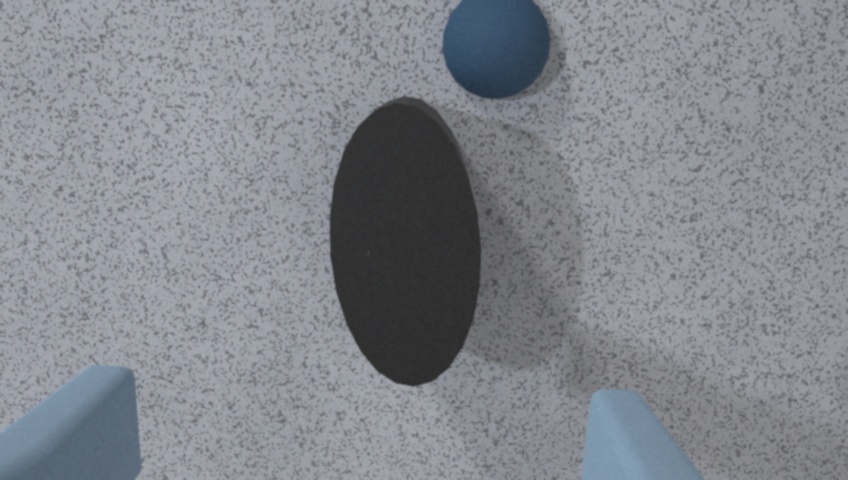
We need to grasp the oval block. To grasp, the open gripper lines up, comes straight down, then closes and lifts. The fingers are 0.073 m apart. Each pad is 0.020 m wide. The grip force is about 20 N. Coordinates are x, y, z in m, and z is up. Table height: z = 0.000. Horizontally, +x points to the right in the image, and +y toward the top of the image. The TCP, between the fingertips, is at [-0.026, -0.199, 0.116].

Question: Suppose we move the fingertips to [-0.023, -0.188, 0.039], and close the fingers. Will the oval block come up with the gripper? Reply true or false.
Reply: true

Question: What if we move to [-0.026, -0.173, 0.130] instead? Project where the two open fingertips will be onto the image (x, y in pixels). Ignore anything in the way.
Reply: [72, 297] and [619, 322]

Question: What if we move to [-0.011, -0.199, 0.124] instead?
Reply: [211, 451] and [695, 475]

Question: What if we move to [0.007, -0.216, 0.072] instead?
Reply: [369, 390] and [683, 405]

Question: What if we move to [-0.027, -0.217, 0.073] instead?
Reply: [223, 399] and [537, 413]

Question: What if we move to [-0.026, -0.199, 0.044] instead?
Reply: [255, 284] and [527, 296]

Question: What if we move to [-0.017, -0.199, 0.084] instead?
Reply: [249, 344] and [597, 360]

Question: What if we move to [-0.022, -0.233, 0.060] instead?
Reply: [262, 428] and [546, 441]
